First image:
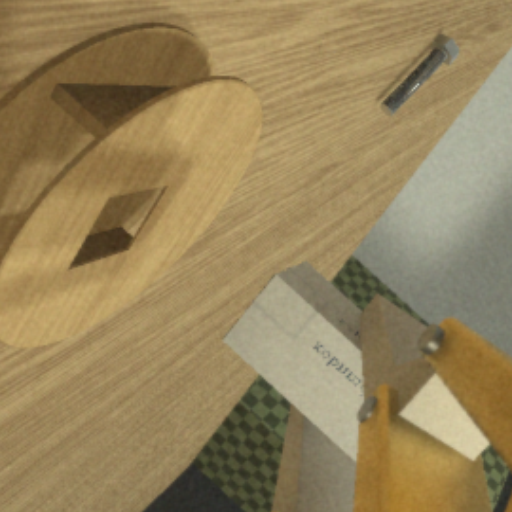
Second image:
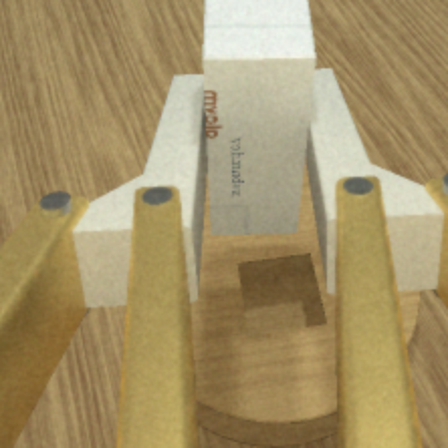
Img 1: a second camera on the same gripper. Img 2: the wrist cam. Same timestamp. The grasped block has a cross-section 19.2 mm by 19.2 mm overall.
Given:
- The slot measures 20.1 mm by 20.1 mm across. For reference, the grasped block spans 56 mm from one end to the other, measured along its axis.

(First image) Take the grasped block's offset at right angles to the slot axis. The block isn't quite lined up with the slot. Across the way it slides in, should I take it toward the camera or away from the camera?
toward
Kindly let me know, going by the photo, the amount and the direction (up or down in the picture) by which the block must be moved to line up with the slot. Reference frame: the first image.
Down, 9.7 mm
